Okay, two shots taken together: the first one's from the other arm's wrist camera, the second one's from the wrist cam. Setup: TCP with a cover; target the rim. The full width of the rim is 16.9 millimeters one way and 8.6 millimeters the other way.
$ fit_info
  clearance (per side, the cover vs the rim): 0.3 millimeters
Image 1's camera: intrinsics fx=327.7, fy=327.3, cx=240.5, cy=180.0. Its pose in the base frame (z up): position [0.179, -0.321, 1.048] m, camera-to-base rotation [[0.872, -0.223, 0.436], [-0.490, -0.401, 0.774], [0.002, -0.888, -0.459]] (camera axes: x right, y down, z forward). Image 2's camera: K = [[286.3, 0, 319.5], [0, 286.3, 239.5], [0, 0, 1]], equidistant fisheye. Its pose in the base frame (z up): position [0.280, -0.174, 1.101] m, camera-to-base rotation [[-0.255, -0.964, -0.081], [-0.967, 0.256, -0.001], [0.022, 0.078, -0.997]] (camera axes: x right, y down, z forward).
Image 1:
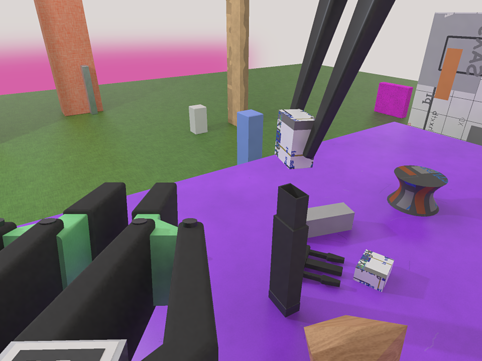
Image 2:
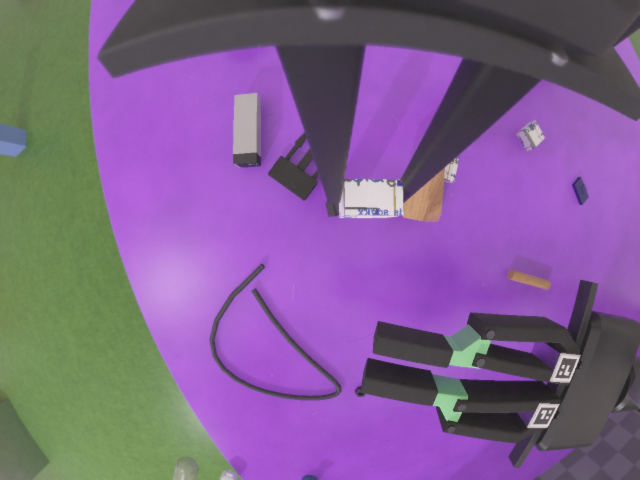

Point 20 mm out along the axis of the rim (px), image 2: [360, 197]
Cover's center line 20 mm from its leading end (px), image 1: [297, 123]
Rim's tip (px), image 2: [354, 200]
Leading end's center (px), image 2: [362, 203]

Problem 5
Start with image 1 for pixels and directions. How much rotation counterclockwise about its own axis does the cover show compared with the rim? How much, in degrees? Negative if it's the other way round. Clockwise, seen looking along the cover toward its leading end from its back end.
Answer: -14

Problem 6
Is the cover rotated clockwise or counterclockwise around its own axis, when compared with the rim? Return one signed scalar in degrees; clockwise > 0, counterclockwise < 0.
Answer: +14

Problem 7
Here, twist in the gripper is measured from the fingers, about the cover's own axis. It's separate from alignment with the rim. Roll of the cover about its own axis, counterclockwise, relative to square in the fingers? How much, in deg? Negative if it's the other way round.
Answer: 0
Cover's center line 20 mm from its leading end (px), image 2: [371, 198]
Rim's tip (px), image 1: [293, 190]
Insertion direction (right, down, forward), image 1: [0.00, 0.89, 0.46]
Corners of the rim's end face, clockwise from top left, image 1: [278, 186], [290, 182], [309, 195], [296, 199]
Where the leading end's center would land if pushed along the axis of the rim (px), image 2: [356, 205]

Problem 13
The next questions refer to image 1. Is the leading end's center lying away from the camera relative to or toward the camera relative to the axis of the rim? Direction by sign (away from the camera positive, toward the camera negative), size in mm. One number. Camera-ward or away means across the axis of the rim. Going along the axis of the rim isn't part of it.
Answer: -2.0

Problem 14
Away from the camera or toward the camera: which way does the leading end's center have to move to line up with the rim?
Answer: Away
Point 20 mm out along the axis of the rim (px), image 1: [296, 157]

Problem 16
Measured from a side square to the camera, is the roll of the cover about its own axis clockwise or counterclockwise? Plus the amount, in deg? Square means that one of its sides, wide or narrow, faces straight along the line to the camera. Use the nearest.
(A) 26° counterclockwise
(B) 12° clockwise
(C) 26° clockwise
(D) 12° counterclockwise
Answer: A
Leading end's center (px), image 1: [292, 160]
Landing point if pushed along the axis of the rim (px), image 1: [290, 192]

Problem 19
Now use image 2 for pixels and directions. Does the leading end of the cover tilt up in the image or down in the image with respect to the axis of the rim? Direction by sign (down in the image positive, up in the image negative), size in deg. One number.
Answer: +2

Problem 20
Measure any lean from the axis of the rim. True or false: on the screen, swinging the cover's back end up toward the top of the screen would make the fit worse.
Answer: True
